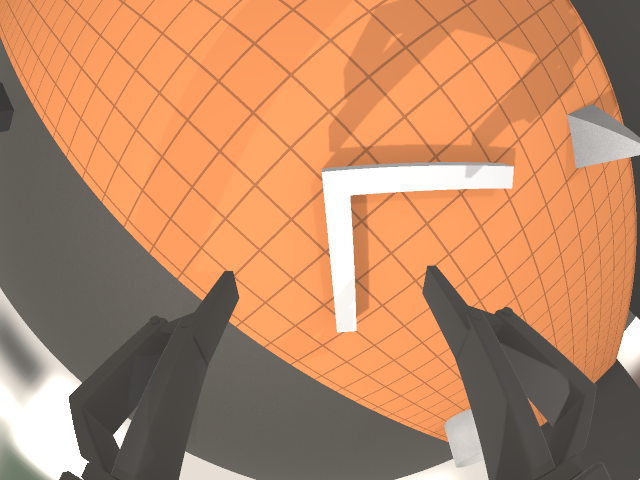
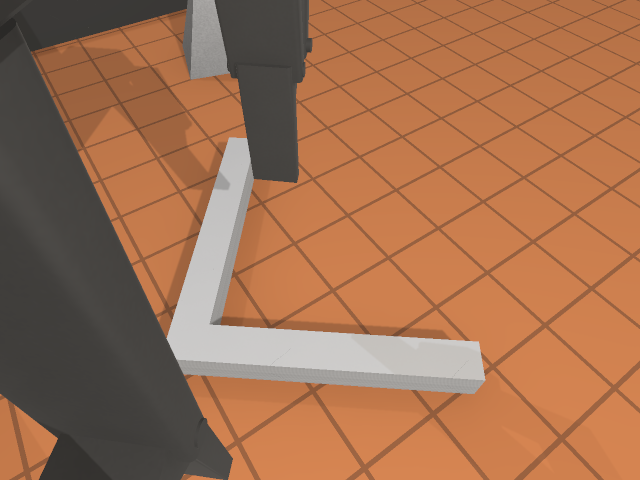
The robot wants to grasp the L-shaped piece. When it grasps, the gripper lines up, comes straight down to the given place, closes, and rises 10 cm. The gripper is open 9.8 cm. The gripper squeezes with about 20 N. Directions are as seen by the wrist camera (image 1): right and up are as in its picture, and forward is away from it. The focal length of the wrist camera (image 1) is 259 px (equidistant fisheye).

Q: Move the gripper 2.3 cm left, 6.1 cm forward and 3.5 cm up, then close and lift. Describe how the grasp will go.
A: It's held firmly, and lifts cleanly.
